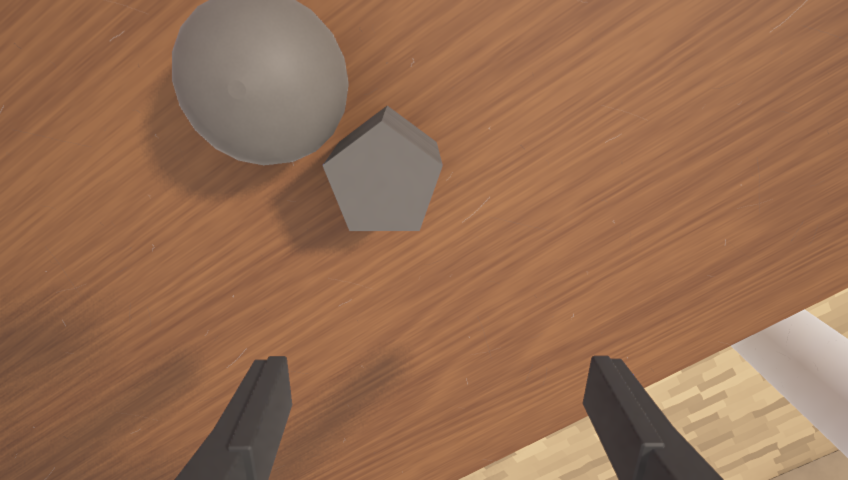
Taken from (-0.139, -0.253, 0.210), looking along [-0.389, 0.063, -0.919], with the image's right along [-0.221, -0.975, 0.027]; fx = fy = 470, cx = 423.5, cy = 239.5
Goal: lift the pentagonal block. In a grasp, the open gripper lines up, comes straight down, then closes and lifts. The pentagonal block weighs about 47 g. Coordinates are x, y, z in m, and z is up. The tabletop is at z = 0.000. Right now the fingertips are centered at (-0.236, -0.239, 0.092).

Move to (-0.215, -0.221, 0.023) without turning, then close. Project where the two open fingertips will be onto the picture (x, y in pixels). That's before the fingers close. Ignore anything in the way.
(271, 242) and (487, 243)

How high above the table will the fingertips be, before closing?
0.023 m

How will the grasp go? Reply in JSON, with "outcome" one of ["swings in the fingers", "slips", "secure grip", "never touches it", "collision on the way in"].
{"outcome": "never touches it"}

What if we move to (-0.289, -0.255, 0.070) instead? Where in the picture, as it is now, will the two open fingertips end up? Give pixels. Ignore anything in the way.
(387, 439) and (619, 437)

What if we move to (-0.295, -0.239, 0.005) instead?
(365, 356) and (539, 356)

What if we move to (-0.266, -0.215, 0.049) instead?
(282, 377) and (501, 376)

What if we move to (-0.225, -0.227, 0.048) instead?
(277, 288) and (515, 289)

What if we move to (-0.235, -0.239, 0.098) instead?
(283, 391) and (593, 390)

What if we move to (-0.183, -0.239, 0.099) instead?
(213, 235) and (577, 237)

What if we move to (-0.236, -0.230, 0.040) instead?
(300, 300) and (523, 301)

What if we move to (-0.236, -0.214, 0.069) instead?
(239, 351) and (496, 351)
